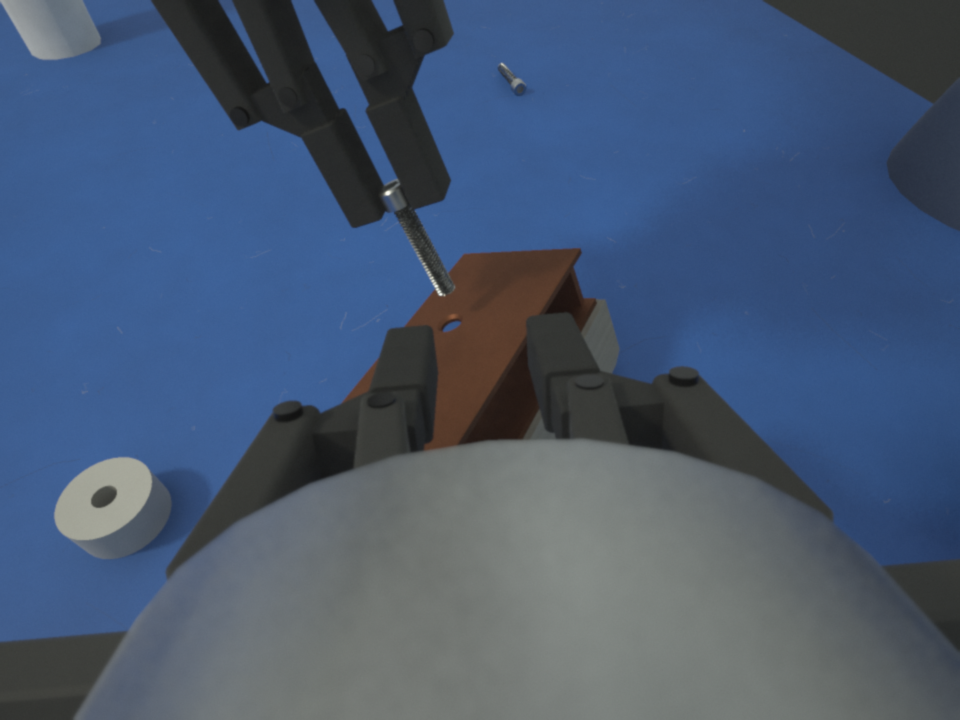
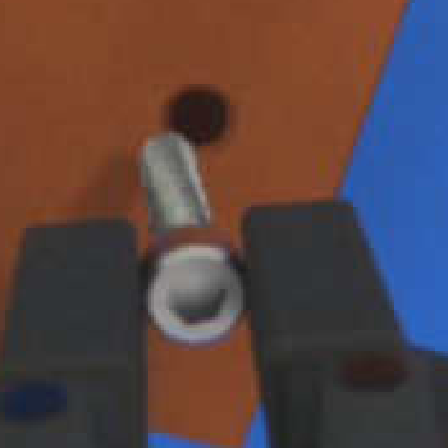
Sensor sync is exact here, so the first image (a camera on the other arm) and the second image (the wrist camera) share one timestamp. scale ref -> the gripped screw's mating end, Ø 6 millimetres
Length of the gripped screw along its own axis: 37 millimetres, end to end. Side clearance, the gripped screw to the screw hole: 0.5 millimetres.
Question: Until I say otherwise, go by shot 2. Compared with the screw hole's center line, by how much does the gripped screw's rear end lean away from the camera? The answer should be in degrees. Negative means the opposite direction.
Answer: 1
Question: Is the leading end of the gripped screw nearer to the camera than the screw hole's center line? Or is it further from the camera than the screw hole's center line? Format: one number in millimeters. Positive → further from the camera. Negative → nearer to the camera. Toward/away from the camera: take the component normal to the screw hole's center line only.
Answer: 0.1
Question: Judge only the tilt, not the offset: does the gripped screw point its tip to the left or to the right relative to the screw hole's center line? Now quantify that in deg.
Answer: 3° left
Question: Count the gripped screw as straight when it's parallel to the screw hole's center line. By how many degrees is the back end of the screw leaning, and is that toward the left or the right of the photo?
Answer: 3°, toward the right.
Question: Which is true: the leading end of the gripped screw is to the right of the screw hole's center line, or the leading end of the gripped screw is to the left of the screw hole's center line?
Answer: Left
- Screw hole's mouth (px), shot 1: (449, 322)
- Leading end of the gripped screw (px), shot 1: (447, 290)
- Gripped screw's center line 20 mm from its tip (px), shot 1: (417, 236)
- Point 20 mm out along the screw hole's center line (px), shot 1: (424, 272)
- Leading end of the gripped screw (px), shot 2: (166, 157)
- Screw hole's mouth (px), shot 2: (198, 121)
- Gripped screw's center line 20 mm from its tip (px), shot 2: (181, 225)
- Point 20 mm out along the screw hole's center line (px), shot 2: (206, 176)
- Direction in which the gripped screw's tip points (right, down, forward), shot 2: [-0.08, -0.43, 0.90]
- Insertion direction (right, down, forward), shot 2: [-0.03, -0.41, 0.91]
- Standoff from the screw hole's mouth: 11.8 mm
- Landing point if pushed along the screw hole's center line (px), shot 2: (164, 125)
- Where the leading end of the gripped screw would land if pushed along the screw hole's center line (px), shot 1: (461, 319)
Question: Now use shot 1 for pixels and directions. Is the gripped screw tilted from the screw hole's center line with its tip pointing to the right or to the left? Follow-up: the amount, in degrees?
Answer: 2° right
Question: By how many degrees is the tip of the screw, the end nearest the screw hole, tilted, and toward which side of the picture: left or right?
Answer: 2° to the right
